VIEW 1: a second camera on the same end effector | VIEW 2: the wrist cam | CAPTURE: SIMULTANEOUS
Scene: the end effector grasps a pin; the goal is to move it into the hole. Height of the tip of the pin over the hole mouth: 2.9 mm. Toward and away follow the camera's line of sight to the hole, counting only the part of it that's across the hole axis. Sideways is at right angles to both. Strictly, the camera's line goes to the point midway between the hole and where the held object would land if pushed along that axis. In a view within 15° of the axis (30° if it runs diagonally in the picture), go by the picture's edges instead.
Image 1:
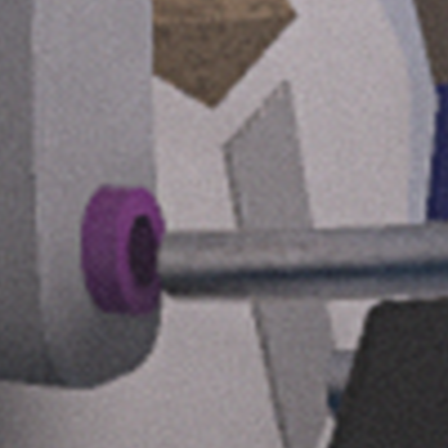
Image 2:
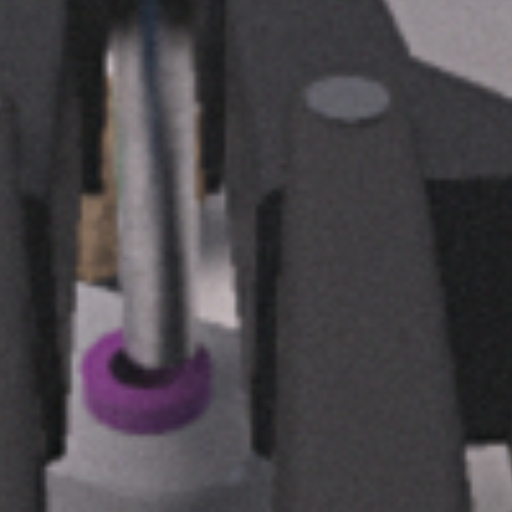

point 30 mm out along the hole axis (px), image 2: (140, 123)
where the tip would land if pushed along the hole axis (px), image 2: (161, 364)
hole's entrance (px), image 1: (143, 251)
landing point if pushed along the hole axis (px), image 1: (146, 264)
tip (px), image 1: (172, 265)
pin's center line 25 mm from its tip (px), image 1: (416, 260)

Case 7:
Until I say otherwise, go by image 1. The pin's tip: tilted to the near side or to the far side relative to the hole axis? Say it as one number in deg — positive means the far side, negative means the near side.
-2

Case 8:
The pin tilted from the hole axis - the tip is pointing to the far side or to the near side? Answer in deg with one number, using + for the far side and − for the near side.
-2
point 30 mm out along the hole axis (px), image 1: (434, 255)

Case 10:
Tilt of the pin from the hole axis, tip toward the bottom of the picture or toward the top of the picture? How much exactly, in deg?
down, 2°

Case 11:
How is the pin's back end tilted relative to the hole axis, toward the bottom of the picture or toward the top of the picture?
up
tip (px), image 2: (161, 344)
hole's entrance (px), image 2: (146, 365)
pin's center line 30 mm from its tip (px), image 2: (153, 90)
